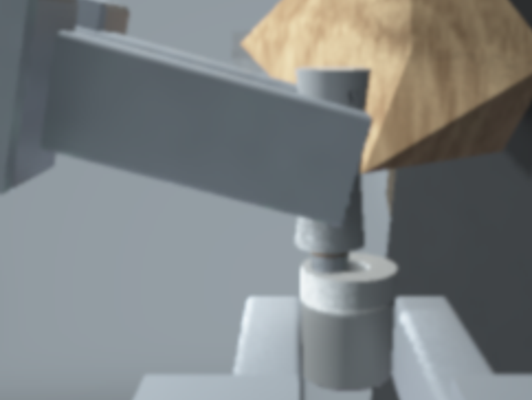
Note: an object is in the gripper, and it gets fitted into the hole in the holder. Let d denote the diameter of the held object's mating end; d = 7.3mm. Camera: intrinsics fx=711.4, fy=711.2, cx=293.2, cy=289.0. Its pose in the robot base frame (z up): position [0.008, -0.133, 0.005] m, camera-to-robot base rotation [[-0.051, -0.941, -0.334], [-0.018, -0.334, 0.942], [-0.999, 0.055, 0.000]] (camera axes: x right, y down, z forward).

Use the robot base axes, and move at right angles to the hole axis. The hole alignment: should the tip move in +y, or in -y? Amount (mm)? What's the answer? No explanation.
+y, 8.6 mm

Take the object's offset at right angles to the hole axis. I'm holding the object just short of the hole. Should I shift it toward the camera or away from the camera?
I should shift it away from the camera.

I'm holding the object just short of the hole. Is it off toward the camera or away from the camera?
It's off toward the camera.

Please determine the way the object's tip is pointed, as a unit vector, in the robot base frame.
[-1.00, 0.00, 0.05]

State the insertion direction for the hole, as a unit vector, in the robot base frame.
[-1.00, 0.00, 0.05]

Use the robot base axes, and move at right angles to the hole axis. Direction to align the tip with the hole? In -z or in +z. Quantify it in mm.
-z, 4.6 mm

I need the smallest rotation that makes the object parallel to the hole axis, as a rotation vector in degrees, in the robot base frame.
[0, 0, 0]

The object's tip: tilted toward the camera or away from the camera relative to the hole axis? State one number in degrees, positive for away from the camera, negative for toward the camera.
0.0

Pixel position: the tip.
[329, 268]

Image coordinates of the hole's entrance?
[349, 266]

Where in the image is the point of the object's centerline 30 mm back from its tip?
[332, 109]

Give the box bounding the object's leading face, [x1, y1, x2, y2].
[311, 263, 348, 274]

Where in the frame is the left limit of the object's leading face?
[311, 268]

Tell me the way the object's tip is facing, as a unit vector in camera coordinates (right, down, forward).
[0.00, 0.94, 0.33]

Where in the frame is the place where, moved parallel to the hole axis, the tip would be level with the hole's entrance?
[329, 279]

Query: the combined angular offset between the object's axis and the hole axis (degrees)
0.0°
